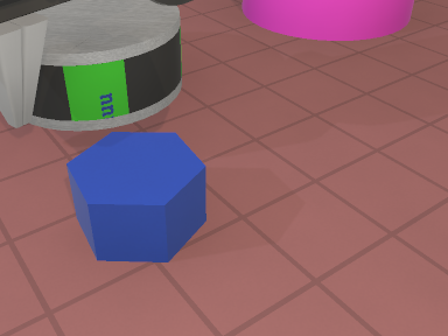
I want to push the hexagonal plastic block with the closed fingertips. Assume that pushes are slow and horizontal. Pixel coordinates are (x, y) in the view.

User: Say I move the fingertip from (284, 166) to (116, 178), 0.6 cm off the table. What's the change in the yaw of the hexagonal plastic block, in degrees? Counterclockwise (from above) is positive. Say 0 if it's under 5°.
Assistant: 50
